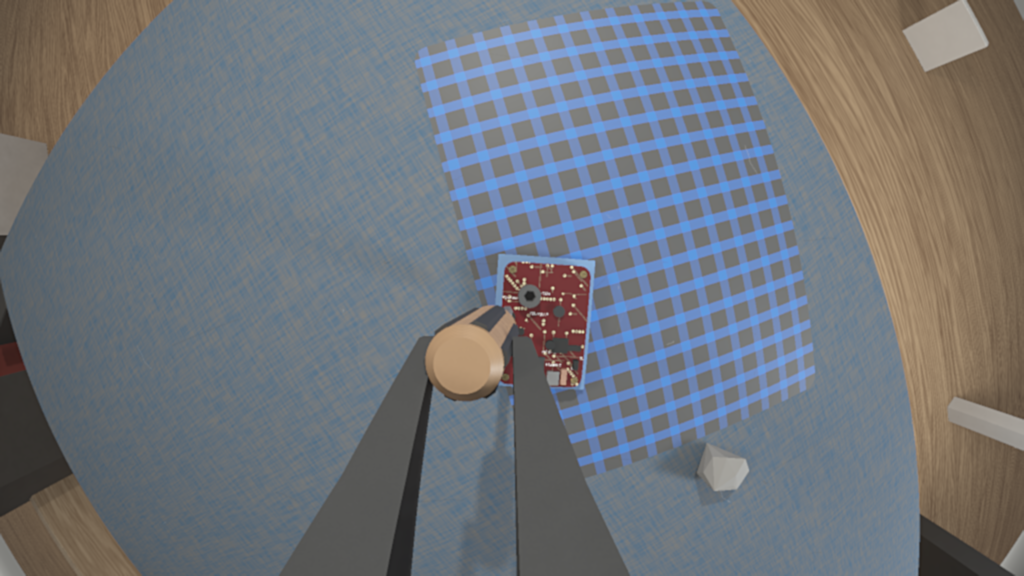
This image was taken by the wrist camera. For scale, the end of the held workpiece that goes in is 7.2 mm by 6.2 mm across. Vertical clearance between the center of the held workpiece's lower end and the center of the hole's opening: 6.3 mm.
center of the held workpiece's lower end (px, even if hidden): (507, 311)
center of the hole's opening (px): (529, 296)
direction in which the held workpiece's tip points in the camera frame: [0.07, -0.04, 1.00]
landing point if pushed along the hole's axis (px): (507, 310)

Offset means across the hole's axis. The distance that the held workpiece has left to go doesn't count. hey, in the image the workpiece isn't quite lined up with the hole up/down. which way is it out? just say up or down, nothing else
down

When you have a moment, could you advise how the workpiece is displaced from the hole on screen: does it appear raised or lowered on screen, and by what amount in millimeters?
Lowered, 9 mm

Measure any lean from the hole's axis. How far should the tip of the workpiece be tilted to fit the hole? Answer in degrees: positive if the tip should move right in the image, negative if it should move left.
-5°

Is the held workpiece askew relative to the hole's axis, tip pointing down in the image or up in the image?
down

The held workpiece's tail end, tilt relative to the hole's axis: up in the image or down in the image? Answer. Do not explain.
up
